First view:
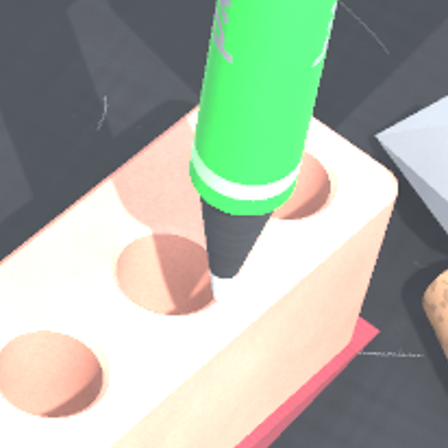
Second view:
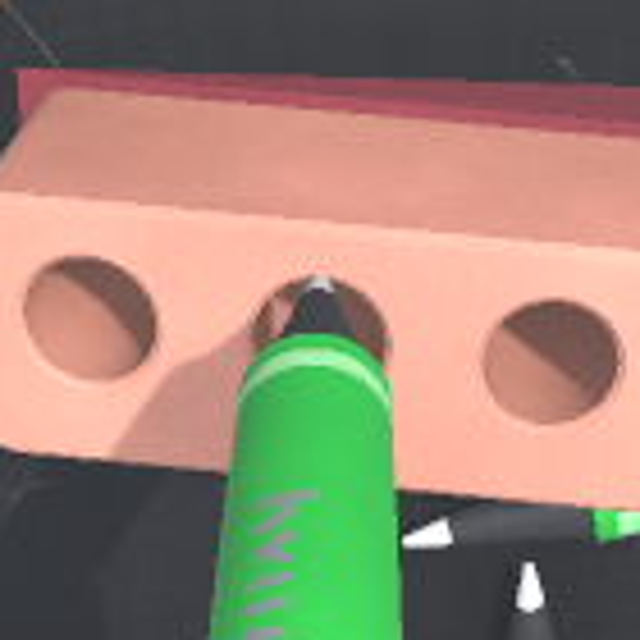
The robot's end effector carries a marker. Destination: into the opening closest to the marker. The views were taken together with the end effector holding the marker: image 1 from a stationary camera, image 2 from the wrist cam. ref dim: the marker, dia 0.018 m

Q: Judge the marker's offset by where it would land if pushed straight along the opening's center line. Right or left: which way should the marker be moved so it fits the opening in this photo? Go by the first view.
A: left
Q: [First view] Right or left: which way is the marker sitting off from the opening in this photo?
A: right
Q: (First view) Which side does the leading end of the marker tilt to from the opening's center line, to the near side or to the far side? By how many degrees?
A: Far side, 5 deg
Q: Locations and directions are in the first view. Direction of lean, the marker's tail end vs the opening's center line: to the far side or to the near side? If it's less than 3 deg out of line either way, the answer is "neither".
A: Near side
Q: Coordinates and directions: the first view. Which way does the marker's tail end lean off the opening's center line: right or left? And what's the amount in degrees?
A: Left, 2 deg
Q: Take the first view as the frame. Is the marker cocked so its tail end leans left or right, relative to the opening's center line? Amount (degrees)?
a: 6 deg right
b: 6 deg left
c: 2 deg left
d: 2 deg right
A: c
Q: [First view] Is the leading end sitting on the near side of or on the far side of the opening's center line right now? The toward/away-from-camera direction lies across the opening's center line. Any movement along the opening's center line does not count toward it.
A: Near side
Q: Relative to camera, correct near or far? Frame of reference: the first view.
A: Far
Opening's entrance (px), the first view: (169, 270)
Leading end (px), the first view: (218, 296)
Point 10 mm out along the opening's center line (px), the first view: (177, 232)
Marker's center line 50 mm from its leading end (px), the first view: (254, 113)
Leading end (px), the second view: (319, 279)
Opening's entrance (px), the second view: (318, 346)
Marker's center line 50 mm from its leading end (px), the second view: (312, 469)
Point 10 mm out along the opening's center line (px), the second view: (310, 380)
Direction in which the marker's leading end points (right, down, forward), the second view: [0.00, -0.63, 0.77]
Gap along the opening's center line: 2 mm
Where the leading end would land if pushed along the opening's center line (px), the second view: (321, 272)
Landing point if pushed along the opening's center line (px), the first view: (216, 304)
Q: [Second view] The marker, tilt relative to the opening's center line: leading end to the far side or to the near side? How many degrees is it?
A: Far side, 1 deg
